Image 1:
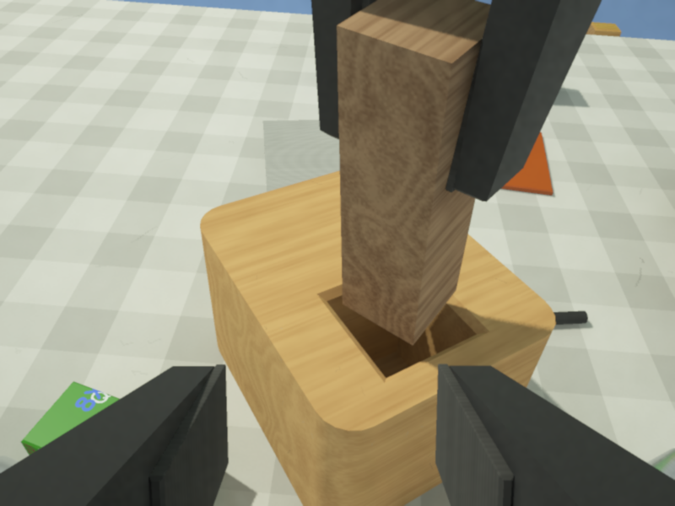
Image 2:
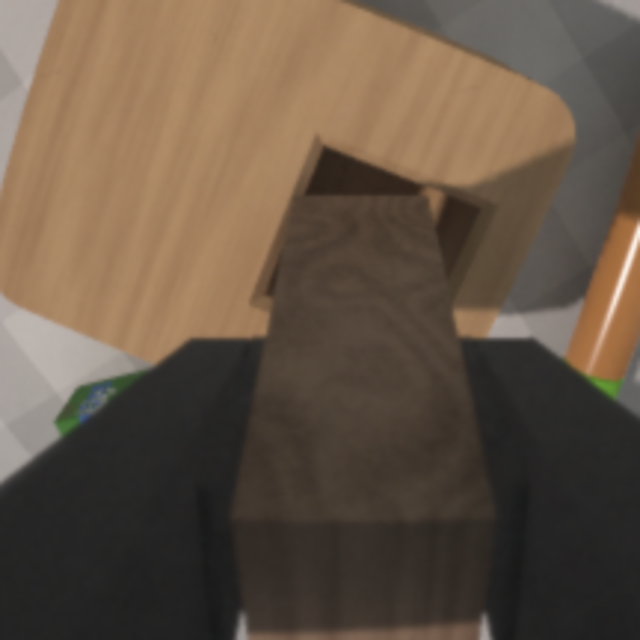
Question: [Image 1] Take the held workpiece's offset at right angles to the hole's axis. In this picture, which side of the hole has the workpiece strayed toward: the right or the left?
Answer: It has strayed toward the left.
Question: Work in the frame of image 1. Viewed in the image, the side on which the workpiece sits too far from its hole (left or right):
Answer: Left
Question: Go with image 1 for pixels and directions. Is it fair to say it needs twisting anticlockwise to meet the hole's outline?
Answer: No
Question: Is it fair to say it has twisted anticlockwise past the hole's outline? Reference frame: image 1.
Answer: Yes
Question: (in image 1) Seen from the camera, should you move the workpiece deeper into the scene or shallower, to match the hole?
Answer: Shallower
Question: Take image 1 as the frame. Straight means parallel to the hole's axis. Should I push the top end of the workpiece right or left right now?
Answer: Right
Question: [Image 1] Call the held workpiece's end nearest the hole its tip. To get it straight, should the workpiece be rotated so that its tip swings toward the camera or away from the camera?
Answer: Toward the camera
